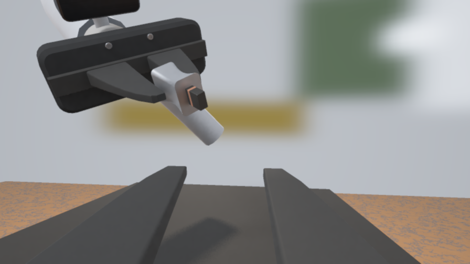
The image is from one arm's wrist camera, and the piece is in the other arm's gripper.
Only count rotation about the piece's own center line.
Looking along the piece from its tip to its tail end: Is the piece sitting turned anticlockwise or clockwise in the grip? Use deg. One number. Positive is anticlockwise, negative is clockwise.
+5
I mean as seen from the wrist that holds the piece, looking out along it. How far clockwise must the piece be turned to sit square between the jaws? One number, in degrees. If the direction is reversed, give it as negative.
-5
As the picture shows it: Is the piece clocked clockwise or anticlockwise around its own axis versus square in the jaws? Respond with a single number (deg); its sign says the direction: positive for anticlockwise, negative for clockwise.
+5
